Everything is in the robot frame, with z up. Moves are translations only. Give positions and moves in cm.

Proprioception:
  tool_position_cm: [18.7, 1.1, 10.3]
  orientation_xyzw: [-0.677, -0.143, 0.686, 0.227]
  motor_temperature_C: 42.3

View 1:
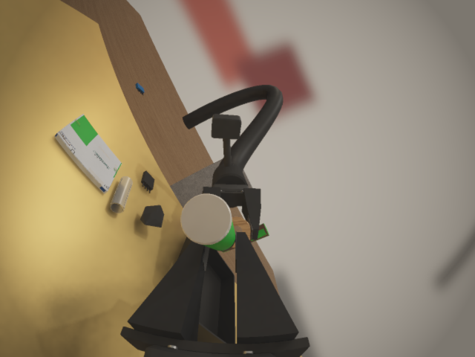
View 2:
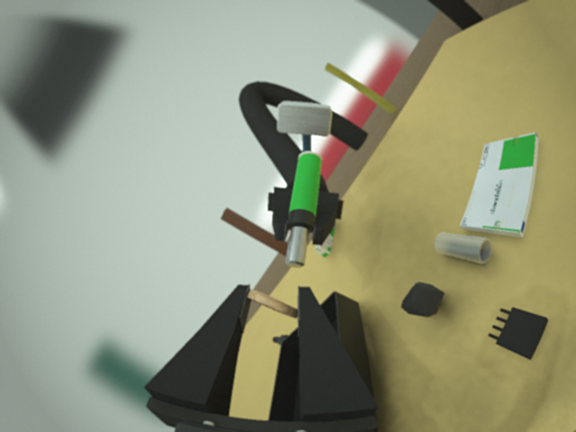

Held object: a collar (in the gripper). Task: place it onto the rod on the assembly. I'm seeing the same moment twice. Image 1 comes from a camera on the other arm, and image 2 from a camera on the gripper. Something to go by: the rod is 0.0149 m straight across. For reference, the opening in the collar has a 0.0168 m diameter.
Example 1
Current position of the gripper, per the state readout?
[18.7, 1.1, 10.3]

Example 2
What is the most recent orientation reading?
[-0.677, -0.143, 0.686, 0.227]
